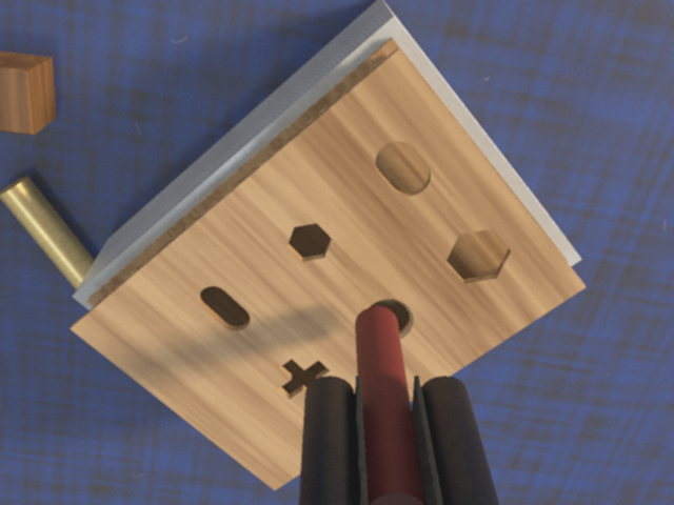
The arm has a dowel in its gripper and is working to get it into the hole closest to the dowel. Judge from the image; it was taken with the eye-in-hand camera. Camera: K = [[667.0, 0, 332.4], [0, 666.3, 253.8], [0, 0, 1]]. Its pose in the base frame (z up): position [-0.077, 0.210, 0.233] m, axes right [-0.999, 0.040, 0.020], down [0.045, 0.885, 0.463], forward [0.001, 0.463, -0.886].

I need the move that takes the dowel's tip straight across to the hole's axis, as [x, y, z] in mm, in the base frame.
[-3.4, 4.2, 0.0]
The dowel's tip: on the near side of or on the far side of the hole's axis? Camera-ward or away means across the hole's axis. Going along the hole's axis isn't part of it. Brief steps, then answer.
Tip at (376, 324), hole at (386, 321)
Gap along the axis ≈ 7.6 mm
Pushed straight in, it lands at (373, 308)
Its miss has a component of 14.7 px to the near side
Scale that way ≈ 3.18 px/mm
Offset = 14.7 / 3.18 = 4.6 mm
Answer: Near side
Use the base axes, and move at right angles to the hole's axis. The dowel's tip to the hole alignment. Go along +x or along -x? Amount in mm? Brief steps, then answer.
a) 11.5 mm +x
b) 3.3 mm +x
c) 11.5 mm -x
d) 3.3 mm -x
Move right ≈ 2.8 mm, along [-0.99, -0.12, 0.00]
Move to the far side ≈ 4.6 mm, along [-0.12, 0.99, 0.00]
x: 2.8 × -0.99 + 4.6 × -0.12 = -3.3 mm
Answer: d
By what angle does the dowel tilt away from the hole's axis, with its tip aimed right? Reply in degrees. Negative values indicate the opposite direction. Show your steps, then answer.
Tip at (376, 324)
50 mm back along its center line: (391, 472)
If it were straight, that would be at (397, 473)
The difference has a component of 5.0 px left
At about 5.38 px/mm, that's 5.0 / 5.38 = 0.9 mm
Its back end leans asin(0.9 / 50) = 1° that way, so its tip points right
Answer: 1
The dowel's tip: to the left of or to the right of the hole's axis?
Left
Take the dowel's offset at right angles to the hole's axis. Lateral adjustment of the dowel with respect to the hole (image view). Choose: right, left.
Right
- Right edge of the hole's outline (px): (410, 318)
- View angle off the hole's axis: 34 deg
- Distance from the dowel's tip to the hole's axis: 5.4 mm
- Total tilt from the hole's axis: 1 deg
